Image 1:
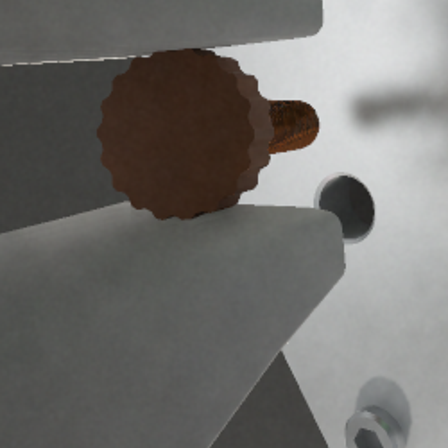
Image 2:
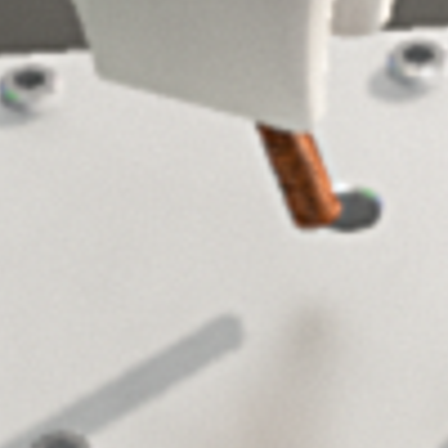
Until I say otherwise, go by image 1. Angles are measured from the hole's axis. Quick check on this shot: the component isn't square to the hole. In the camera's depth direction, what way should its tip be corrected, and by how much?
Toward the camera, 17.2°
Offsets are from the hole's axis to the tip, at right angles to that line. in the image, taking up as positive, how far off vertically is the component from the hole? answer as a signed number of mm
+8 mm
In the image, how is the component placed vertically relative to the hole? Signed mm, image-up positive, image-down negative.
+8 mm
